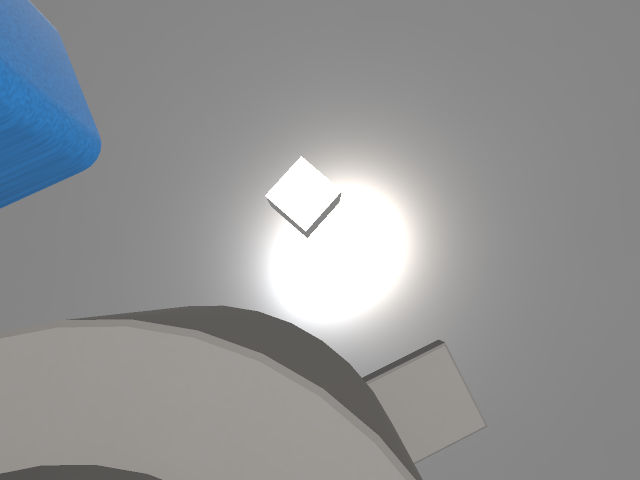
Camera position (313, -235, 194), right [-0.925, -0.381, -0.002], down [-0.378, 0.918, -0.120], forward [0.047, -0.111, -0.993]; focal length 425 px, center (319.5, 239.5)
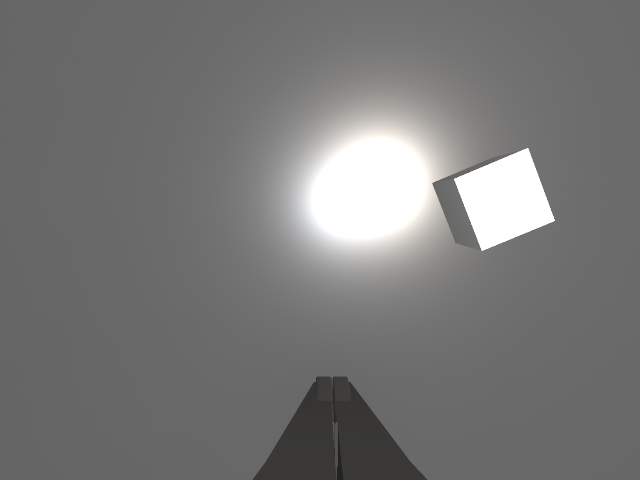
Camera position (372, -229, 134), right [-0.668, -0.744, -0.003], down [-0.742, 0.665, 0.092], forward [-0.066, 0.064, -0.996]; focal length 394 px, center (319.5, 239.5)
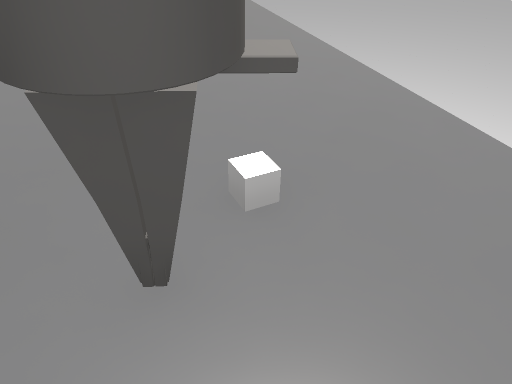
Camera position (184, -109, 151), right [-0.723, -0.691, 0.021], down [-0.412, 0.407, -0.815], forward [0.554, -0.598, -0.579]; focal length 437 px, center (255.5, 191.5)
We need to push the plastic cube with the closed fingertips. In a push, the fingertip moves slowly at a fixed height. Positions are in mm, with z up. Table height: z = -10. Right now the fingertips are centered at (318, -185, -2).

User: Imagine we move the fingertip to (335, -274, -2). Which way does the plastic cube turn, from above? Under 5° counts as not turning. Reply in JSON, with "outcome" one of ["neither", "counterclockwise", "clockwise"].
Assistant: {"outcome": "counterclockwise"}
